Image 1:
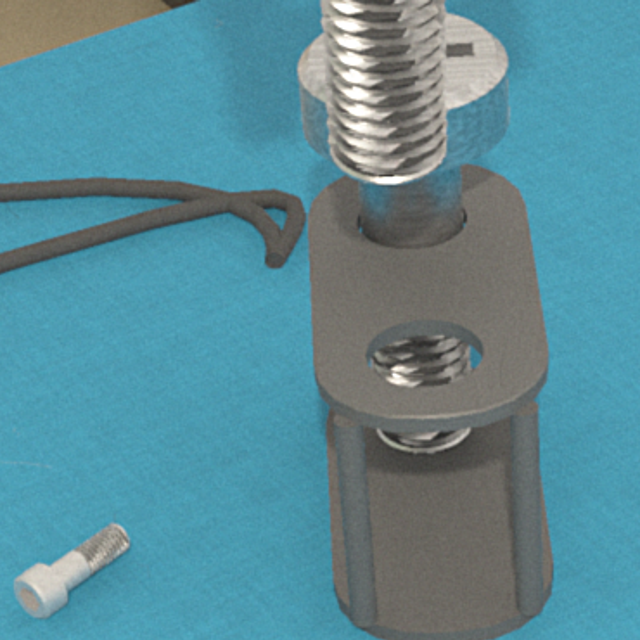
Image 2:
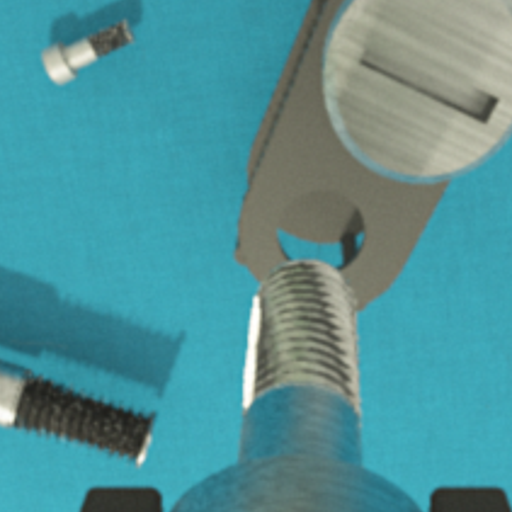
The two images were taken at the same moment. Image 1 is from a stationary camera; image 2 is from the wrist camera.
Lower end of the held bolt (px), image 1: (388, 152)
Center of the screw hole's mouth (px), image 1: (424, 352)
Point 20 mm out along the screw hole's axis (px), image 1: (419, 256)
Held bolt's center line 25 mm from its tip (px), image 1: (384, 24)
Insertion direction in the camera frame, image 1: [0.02, 0.75, 0.66]
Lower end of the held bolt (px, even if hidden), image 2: (305, 301)
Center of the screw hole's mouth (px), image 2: (321, 233)
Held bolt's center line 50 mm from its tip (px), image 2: (300, 468)
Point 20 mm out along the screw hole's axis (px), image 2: (323, 265)
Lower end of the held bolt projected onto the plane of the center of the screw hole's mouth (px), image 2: (303, 230)
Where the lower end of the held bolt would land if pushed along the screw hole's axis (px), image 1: (401, 357)

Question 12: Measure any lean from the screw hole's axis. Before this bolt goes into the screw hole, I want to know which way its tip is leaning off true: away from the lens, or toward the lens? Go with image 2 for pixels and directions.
Toward the lens

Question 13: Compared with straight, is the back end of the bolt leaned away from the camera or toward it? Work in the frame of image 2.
Away from the camera

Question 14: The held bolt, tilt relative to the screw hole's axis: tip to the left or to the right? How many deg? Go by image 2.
Right, 1.7°

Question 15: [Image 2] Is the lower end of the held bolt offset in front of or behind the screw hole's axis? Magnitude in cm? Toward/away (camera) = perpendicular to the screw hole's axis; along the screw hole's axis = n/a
In front, 0.10 cm

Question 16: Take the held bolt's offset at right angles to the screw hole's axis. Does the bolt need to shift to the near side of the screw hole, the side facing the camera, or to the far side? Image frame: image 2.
far

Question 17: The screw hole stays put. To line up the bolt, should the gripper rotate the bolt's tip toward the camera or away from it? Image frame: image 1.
Rotate the tip 6.5° toward the camera.

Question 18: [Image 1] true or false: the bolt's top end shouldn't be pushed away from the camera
false
